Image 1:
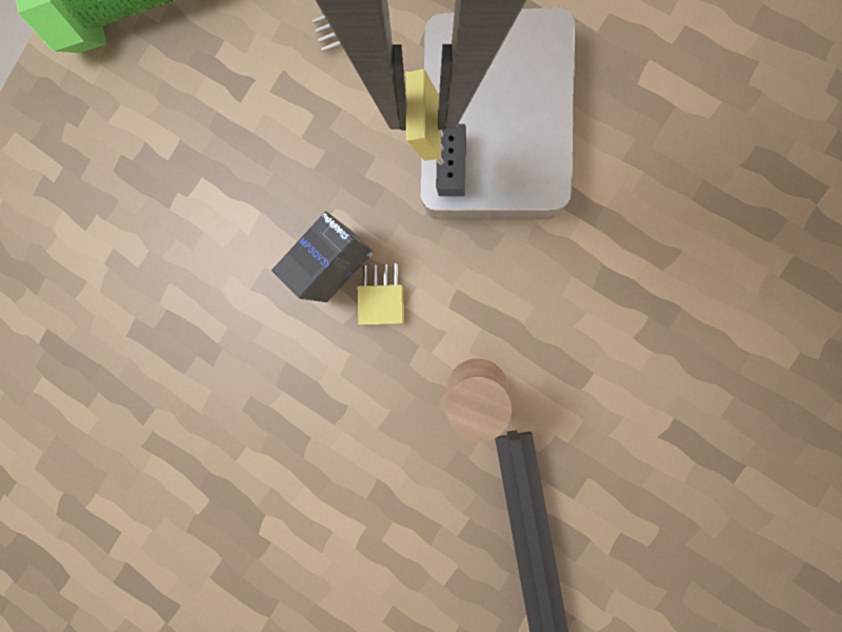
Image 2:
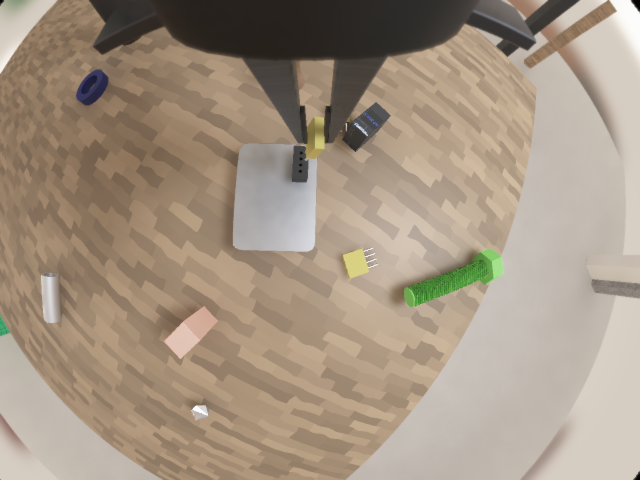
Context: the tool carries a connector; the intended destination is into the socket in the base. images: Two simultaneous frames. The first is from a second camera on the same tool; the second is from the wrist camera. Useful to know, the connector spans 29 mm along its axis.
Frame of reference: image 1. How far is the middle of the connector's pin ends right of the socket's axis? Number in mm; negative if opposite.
-2.9
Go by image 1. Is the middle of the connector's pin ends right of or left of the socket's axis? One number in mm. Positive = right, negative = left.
-2.9
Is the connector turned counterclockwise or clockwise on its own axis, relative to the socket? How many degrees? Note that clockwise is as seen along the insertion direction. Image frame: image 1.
2° counterclockwise
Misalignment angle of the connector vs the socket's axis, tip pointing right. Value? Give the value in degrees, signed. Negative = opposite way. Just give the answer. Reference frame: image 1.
11
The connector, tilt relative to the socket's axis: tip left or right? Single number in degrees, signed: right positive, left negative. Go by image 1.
11
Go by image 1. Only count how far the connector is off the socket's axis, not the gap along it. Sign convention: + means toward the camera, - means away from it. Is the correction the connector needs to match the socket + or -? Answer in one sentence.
The correction is -.
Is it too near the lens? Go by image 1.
Yes
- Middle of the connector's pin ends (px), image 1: x=440, y=141
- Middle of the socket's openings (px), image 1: x=450, y=156
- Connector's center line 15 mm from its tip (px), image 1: x=428, y=123
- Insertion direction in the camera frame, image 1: [0.11, 0.02, 0.99]
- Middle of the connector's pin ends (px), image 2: x=306, y=149
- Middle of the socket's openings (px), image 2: x=300, y=161
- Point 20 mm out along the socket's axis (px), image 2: x=302, y=152
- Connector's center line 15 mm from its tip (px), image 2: x=312, y=140
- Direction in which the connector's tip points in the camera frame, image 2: [-0.31, 0.01, 0.95]
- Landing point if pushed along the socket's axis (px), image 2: x=304, y=159
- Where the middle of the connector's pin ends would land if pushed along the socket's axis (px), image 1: x=444, y=161
